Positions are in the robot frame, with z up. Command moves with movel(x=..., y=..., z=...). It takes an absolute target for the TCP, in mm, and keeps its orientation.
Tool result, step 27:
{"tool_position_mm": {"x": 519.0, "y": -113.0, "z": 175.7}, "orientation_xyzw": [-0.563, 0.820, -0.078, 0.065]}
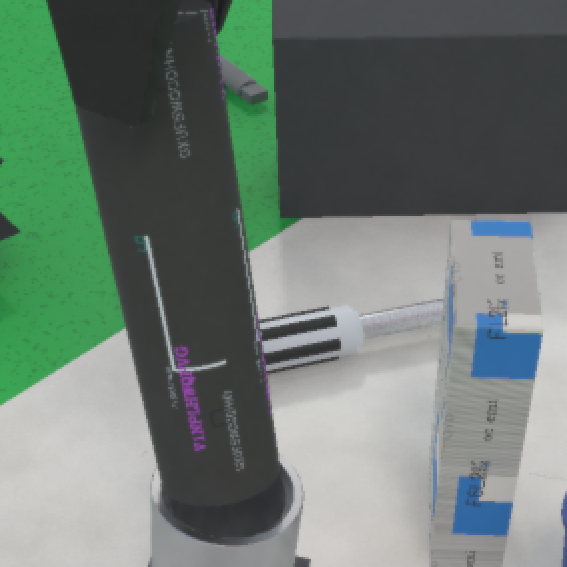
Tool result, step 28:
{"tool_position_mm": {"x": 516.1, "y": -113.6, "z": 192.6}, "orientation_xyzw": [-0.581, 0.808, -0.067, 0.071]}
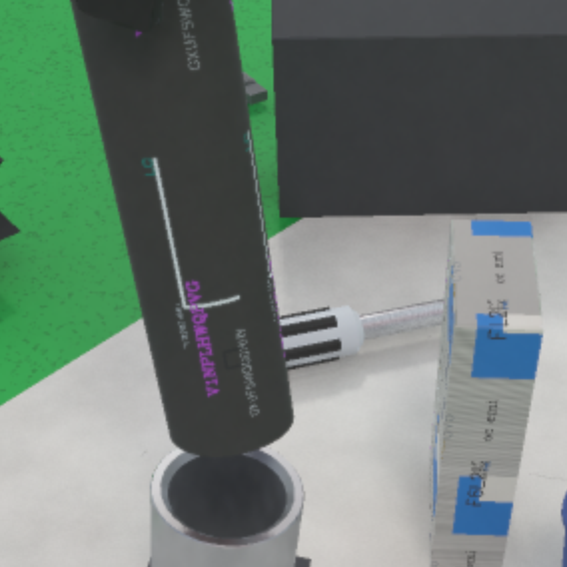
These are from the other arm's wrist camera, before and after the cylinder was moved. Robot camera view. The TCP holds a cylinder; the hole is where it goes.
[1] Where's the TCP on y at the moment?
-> -113.6

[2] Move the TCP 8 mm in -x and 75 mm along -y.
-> movel(x=508.1, y=-188.6, z=192.6)

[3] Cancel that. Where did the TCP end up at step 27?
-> {"x": 519.0, "y": -113.0, "z": 175.7}
